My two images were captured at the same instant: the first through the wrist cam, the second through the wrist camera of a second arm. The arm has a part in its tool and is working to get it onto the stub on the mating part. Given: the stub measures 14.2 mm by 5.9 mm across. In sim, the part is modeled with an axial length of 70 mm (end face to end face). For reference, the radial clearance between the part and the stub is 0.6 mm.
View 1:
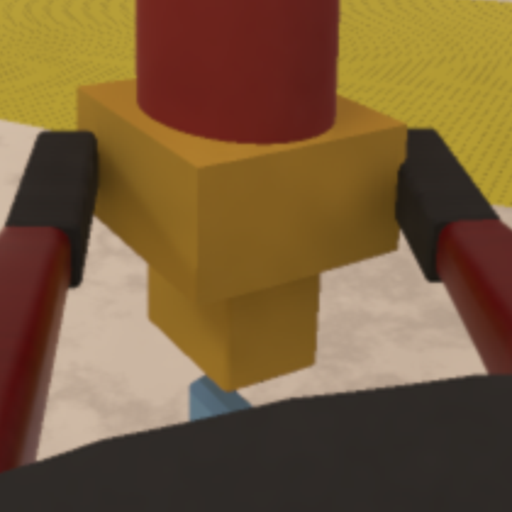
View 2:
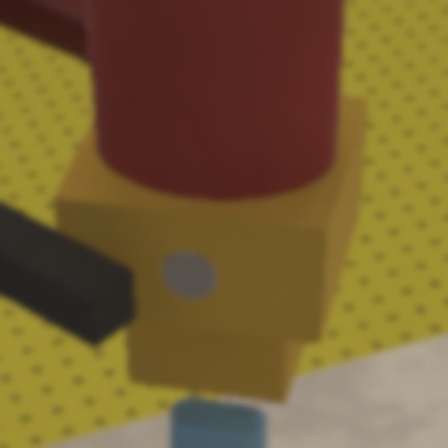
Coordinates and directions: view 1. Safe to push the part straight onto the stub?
Yes. It's lined up and straight, so push it straight on.
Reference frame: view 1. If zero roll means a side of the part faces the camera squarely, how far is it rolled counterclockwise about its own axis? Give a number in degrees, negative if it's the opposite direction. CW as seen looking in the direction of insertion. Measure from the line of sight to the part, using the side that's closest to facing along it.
31
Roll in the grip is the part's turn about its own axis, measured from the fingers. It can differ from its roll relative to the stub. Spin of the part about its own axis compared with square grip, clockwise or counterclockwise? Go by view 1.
counterclockwise
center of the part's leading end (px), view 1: (228, 341)
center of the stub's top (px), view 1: (225, 393)
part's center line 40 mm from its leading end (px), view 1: (234, 54)
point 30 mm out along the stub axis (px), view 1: (229, 195)
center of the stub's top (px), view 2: (218, 407)
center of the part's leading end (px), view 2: (217, 362)
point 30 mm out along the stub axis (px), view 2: (216, 228)
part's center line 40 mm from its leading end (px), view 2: (214, 97)
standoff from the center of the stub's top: 8.4 mm
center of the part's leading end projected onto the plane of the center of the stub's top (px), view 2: (217, 409)
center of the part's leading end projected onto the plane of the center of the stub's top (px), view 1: (227, 393)
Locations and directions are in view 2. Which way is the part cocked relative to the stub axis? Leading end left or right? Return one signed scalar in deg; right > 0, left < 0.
0
